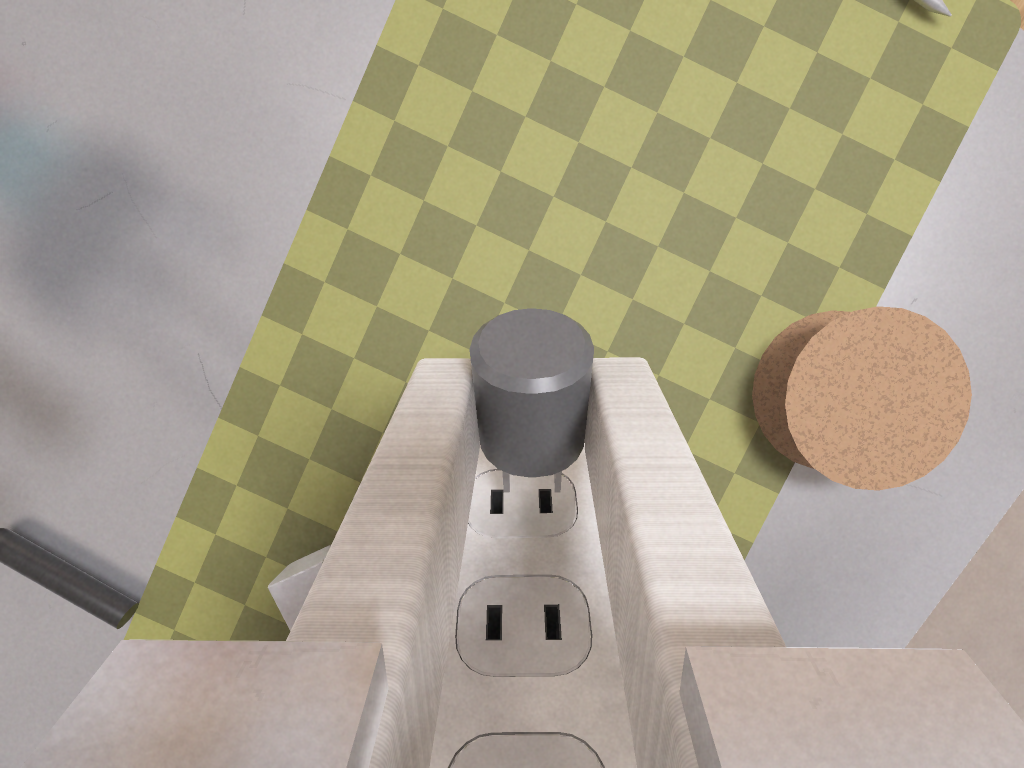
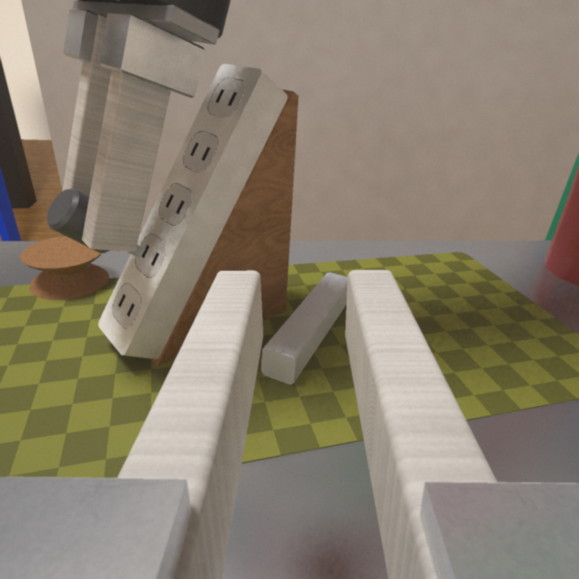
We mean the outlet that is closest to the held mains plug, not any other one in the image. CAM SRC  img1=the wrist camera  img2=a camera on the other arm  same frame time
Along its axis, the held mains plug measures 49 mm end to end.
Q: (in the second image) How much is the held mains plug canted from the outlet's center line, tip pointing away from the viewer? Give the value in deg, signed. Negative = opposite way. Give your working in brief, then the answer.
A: Tip at (137, 249)
30 mm back along its center line: (93, 225)
If it were straight, that would be at (88, 232)
The difference has a component of 1.1 px toward the viewer
At about 0.86 px/mm, that's 1.1 / 0.86 = 1.3 mm
Its back end leans asin(1.3 / 30) = 2° that way, so its tip points away from the viewer
Final answer: +2
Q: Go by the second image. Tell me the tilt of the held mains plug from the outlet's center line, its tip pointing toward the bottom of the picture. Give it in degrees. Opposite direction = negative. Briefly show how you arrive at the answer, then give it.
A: Tip at (137, 249)
30 mm back along its center line: (93, 225)
If it were straight, that would be at (88, 232)
The difference has a component of 8.7 px toward the top of the picture
At about 1.88 px/mm, that's 8.7 / 1.88 = 4.6 mm
Its back end leans asin(4.6 / 30) = 9° that way, so its tip points toward the bottom of the picture
Final answer: +9
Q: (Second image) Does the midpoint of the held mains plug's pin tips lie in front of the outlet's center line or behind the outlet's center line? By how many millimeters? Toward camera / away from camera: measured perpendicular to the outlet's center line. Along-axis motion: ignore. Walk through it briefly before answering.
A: The second image: tip at (137, 249), outlet at (150, 255)
The first image: tip at (532, 482), outlet at (521, 501)
Let g be the gap along the axis, d the offset away from the second image's camera, and s the offset downward in the second image
s ≈ -0.9 mm
In the second image it looks 7.8 mm out along the axis: 0.85 g + 0.53 d = 7.8
In the first image it looks 2.8 mm across the axis (right is positive): 0.98 d - 0.2 s = 2.8
Solving: g = 7.5 mm, d = 2.7 mm
Final answer: Behind, 2.7 mm
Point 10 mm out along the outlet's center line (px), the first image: (520, 474)
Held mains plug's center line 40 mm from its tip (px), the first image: (531, 374)
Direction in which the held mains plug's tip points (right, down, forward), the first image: [0.03, 0.68, 0.74]
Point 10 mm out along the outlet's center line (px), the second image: (135, 250)
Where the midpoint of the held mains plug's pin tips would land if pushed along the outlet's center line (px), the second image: (148, 253)
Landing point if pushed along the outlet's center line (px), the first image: (531, 501)
